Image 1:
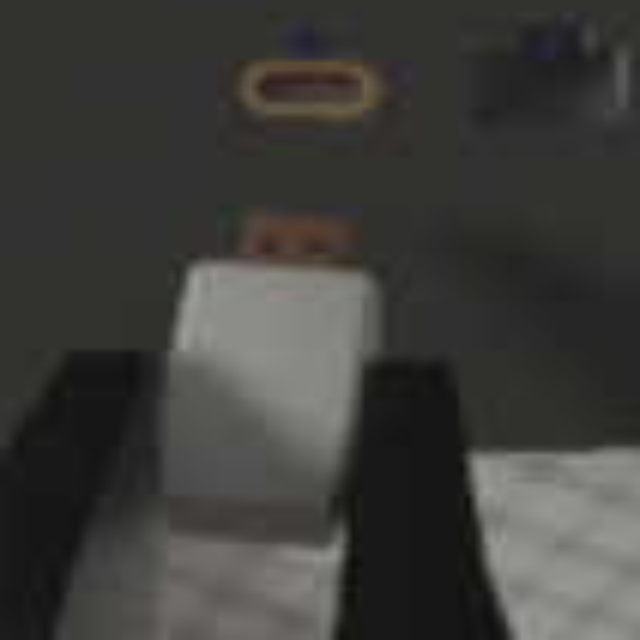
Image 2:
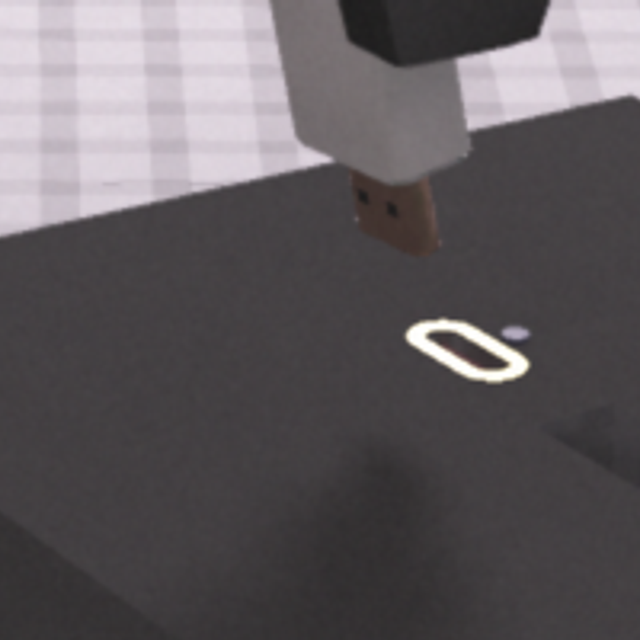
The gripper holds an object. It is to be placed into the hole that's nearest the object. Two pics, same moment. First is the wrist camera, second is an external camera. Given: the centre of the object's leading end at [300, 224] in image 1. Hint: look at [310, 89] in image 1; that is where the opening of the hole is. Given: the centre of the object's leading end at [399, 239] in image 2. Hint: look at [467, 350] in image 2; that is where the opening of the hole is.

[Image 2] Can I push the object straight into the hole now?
No. Swing the object's back end 11° to the right and 3° further from the camera, pivoting on its tip. Shift the object 5.1 mm to the right and 3.3 mm further from the camera. Then slide it straight in.
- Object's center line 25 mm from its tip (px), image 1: [250, 497]
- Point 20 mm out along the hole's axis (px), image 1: [288, 249]
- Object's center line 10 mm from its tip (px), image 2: [376, 109]
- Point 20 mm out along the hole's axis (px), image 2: [475, 89]
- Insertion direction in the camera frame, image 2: [-0.04, 0.86, 0.52]
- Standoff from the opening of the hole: 9.8 mm
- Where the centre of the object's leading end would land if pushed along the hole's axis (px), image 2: [396, 366]
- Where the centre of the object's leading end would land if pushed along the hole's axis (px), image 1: [310, 149]
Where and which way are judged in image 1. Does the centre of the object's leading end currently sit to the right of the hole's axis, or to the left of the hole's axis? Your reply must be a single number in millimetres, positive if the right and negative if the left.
+0.6
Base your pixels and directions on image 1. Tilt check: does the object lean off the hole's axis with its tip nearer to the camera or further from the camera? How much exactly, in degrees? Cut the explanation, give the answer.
Nearer, 11°
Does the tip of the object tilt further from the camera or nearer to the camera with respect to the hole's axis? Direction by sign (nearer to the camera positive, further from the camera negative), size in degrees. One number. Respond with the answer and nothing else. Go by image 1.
+11
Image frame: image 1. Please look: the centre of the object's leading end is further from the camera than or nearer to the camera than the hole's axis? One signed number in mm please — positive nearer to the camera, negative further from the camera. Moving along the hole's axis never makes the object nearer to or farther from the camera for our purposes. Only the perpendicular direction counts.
-6.0
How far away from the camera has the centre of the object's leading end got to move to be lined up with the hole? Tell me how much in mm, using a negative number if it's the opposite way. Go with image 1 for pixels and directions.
-6.0
